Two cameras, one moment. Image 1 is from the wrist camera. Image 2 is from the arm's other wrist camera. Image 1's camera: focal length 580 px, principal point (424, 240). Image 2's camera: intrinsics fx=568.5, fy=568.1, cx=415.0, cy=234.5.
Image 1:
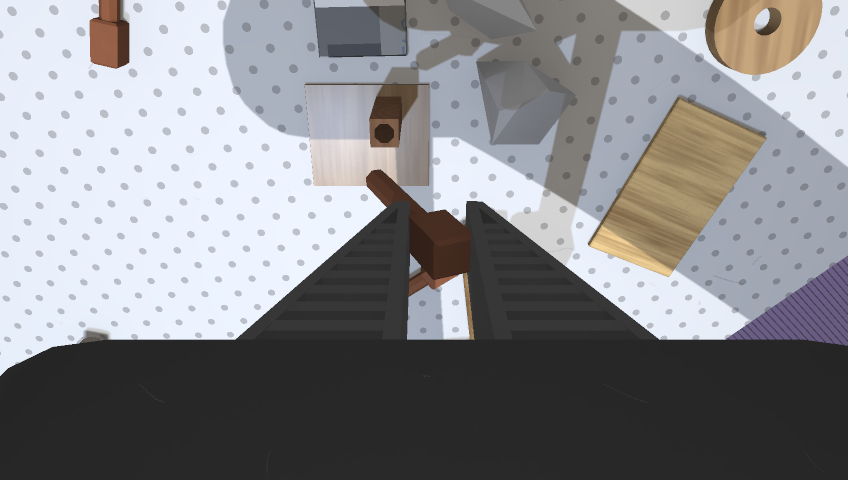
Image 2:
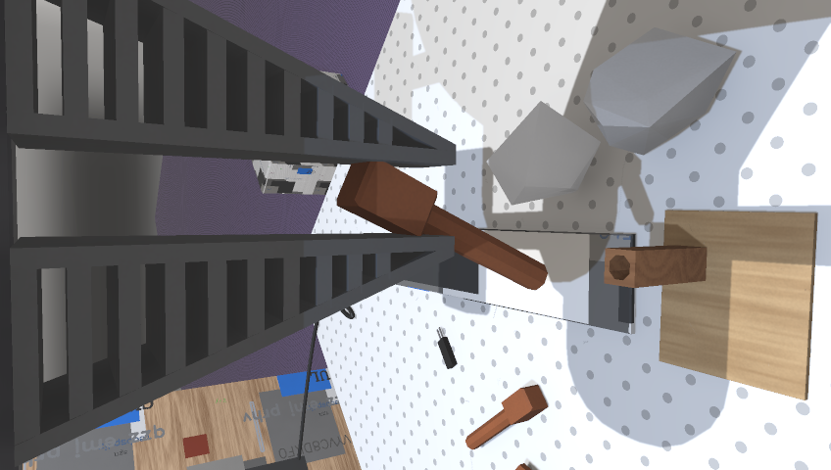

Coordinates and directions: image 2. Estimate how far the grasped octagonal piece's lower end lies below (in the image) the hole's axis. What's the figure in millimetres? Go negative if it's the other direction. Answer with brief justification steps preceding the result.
Tip at (536, 277), hole at (619, 267)
Gap along the axis ≈ 39.0 mm
Pushed straight in, it lands at (631, 270)
Its miss has a component of 3.3 px down in the image
Scale that way ≈ 3.29 px/mm
Offset = 3.3 / 3.29 = 1.0 mm
Answer: 1.0

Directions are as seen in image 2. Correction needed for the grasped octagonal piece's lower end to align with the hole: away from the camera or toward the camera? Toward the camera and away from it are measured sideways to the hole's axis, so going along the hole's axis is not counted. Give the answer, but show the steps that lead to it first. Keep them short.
Image 2: tip at (536, 277), hole at (619, 267)
Image 1: tip at (376, 180), hole at (384, 133)
Let g be the gap along the axis, d the offset away from image 2's camera, and s the offset downward in image 2
s ≈ 1.0 mm
In image 2 it looks 21.0 mm out along the axis: 0.62 g + 0.78 d = 21.0
In image 1 it looks 15.6 mm out along the axis: 0.3 g - 0.88 d + 0.37 s = 15.6
Solving: g = 38.9 mm, d = -4.0 mm
Answer: away

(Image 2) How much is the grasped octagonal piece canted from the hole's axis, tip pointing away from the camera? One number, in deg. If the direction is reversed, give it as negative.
4

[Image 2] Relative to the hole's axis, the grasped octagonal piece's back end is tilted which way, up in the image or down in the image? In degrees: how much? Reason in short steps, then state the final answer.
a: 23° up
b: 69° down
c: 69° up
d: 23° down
Tip at (536, 277)
50 mm back along its center line: (386, 198)
If it were straight, that would be at (368, 289)
The difference has a component of 89.4 px up in the image
At about 4.53 px/mm, that's 89.4 / 4.53 = 19.7 mm
Its back end leans asin(19.7 / 50) = 23° that way, so its tip points down in the image
Answer: a

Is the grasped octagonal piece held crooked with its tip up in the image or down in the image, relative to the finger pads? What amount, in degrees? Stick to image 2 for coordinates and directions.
down, 24°

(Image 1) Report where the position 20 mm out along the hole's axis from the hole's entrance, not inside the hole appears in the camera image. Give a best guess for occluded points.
(380, 149)

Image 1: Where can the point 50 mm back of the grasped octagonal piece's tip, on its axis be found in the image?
(439, 243)

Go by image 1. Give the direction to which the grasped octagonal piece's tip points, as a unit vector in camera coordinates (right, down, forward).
[-0.40, -0.42, 0.81]

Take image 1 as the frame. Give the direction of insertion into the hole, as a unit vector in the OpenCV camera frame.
[0.00, -0.46, 0.89]

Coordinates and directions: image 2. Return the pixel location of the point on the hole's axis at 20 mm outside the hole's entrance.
(574, 270)

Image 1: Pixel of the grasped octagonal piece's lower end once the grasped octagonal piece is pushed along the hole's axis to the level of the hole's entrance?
(383, 143)
